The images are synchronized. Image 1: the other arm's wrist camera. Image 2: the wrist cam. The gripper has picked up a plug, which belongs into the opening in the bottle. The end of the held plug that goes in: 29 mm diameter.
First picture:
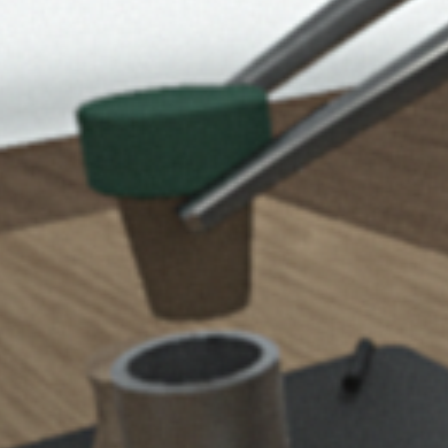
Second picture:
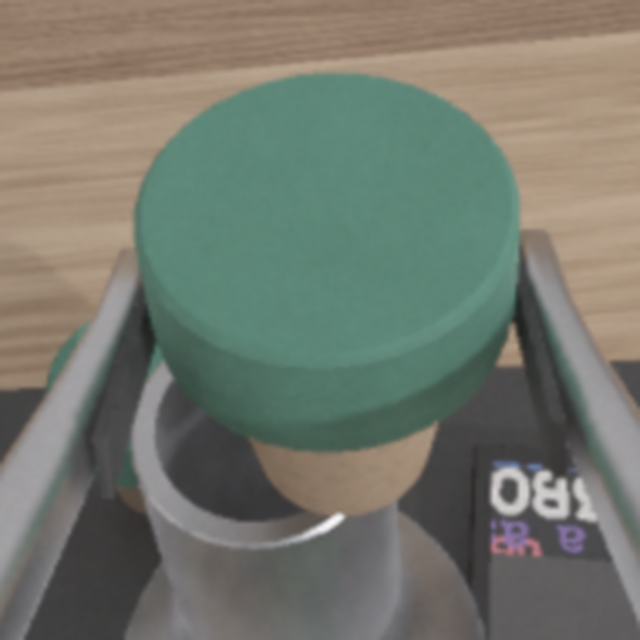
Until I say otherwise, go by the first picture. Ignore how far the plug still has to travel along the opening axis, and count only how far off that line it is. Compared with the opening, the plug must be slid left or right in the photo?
Left
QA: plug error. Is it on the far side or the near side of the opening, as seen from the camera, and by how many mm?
Far side, 13.4 mm
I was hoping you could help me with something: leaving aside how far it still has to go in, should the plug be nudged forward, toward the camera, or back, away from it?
forward
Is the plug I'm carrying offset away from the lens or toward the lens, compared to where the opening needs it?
It's offset away from the lens.
